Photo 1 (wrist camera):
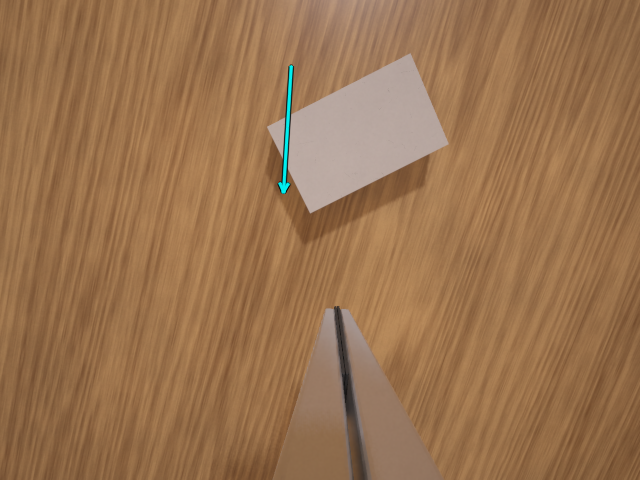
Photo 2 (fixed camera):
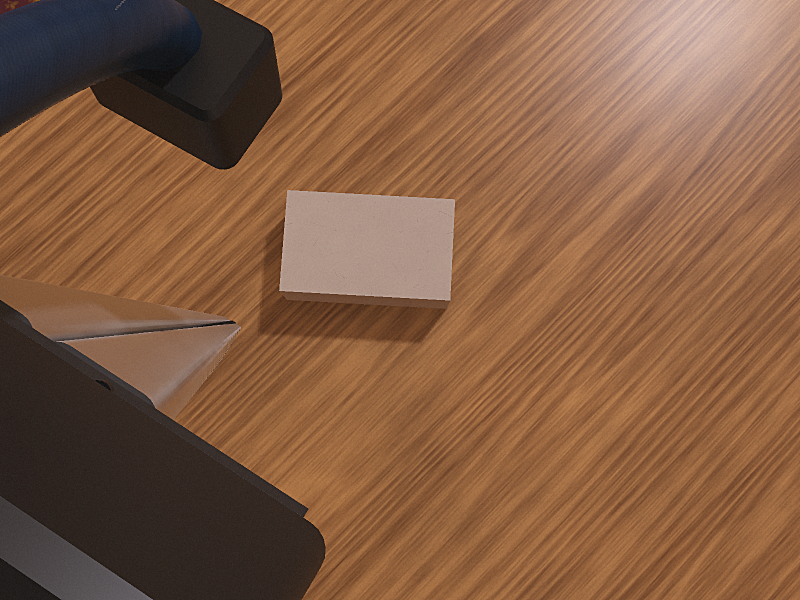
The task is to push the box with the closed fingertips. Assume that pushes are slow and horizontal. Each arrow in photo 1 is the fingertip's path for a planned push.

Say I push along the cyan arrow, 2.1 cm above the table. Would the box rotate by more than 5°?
Yes.
